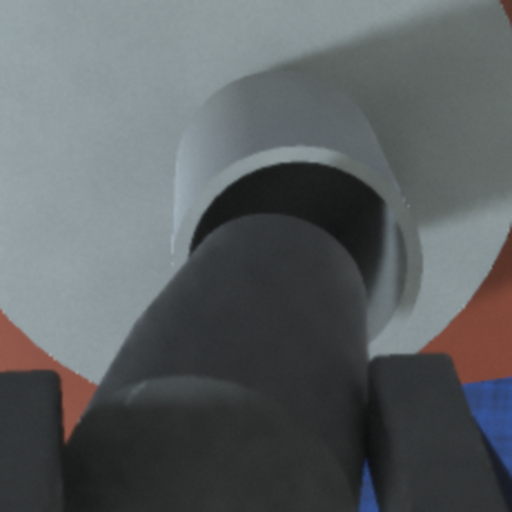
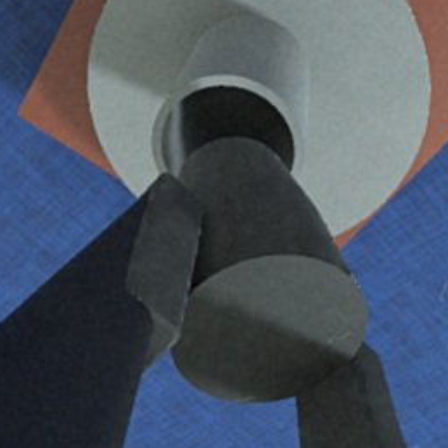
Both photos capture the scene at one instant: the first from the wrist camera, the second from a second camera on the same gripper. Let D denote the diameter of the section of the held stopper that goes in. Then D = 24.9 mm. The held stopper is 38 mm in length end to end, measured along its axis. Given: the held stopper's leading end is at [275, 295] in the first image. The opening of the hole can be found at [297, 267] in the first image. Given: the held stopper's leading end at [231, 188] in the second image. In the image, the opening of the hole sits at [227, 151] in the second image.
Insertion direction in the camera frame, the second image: [0.10, -0.58, 0.81]
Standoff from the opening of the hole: 10 mm
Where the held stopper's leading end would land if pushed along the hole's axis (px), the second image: [238, 163]
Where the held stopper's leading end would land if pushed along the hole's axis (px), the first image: [270, 265]
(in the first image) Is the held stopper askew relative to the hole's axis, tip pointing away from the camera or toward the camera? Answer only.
Toward
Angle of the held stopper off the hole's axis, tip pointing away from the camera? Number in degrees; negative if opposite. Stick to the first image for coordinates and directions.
-6
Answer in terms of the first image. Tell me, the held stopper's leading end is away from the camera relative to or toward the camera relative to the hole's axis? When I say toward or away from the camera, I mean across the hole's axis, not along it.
Toward
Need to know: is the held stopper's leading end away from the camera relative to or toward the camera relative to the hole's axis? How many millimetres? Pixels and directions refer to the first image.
Toward, 1 mm
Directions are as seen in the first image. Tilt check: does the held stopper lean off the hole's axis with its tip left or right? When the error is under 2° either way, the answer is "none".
Right
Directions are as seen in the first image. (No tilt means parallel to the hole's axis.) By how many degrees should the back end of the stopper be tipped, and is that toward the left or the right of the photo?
14°, toward the right.
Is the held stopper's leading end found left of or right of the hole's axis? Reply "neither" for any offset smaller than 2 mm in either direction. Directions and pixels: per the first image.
Left
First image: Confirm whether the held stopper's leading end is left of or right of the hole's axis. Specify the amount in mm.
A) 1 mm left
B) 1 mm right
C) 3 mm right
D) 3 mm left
D
